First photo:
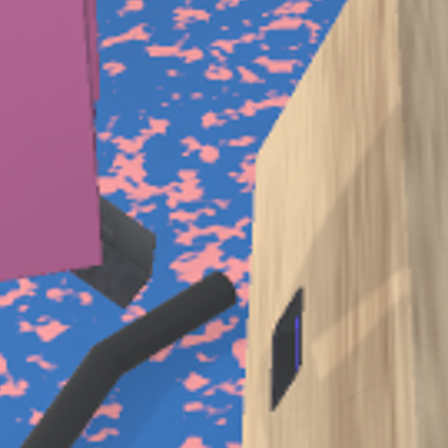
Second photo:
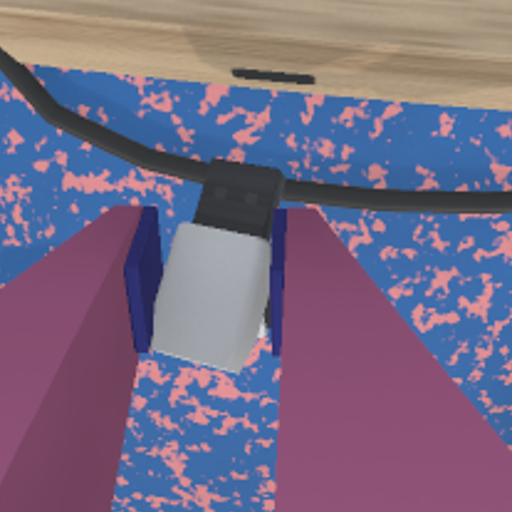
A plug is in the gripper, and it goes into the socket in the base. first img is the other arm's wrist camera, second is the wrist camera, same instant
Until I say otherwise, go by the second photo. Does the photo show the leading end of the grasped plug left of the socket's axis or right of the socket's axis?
Left
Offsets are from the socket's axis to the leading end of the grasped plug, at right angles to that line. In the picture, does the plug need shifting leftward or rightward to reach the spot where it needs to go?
It needs shifting rightward.
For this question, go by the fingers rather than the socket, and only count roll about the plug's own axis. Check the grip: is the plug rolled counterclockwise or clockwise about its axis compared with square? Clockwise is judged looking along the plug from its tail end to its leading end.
Counterclockwise
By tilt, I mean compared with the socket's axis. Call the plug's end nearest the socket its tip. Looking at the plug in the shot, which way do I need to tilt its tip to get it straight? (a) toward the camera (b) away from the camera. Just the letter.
a
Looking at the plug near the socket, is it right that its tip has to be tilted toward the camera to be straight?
Yes
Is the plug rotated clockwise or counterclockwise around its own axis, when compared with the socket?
Counterclockwise
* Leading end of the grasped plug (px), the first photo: (141, 272)
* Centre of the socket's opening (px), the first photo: (286, 348)
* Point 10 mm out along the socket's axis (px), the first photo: (193, 308)
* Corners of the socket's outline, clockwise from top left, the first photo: (299, 293), (297, 369), (274, 404), (277, 328)
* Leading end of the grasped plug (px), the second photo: (249, 167)
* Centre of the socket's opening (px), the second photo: (273, 76)
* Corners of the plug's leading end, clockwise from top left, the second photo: (211, 156), (280, 168), (286, 177), (219, 166)
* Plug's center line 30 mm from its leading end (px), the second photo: (199, 345)
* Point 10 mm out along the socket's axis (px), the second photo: (267, 135)
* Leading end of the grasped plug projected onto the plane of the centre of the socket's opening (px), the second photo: (259, 75)
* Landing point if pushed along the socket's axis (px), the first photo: (287, 333)
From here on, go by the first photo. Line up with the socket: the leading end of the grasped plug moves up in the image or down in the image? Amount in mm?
Down, 1.3 mm
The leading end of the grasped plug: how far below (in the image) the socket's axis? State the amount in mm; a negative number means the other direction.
-1.3
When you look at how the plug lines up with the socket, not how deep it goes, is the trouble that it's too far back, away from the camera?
Yes
